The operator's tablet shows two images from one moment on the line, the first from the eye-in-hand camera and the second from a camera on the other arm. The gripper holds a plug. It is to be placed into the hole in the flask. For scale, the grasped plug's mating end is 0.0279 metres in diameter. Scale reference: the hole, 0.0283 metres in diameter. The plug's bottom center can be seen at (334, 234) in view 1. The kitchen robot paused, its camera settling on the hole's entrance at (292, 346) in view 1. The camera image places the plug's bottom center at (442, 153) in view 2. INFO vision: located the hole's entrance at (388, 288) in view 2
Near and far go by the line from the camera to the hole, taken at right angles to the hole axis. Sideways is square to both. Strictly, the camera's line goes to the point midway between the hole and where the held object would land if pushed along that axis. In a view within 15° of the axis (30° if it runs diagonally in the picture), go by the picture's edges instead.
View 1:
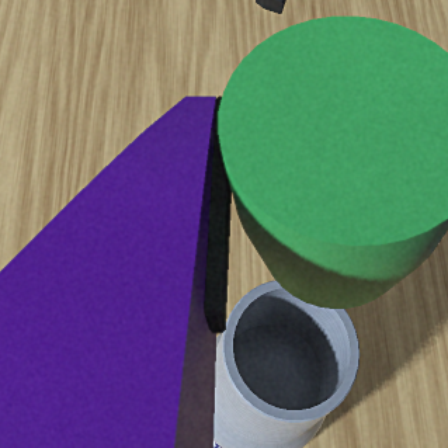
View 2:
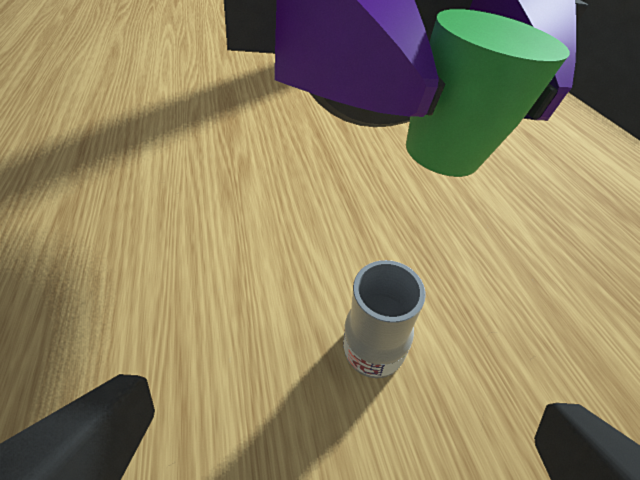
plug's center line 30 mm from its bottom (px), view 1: (351, 127)
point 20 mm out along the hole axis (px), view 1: (309, 321)
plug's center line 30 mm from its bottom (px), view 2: (497, 41)
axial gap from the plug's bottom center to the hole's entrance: 0.0722 m
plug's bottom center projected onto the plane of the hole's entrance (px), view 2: (402, 281)
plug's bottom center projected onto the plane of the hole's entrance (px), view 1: (260, 356)
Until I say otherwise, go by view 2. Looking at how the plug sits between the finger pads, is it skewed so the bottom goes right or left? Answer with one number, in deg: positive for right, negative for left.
0
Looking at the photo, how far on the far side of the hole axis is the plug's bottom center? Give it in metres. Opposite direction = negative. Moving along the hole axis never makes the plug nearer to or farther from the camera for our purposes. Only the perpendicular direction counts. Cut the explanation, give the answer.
0.0062
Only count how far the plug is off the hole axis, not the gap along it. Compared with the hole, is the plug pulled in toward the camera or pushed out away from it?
Pushed out
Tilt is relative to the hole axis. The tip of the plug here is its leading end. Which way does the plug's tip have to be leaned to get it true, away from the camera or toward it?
Away
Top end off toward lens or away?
away
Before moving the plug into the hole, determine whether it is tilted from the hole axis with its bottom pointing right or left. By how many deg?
left, 9 degrees
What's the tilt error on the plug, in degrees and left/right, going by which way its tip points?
9° left
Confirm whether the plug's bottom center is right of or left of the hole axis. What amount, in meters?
right, 0.0050 m
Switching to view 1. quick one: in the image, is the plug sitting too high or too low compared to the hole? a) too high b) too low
b
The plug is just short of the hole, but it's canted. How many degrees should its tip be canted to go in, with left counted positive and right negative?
+10°
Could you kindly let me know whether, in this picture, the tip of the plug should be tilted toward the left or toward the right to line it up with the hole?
The tip should be tilted toward the left.
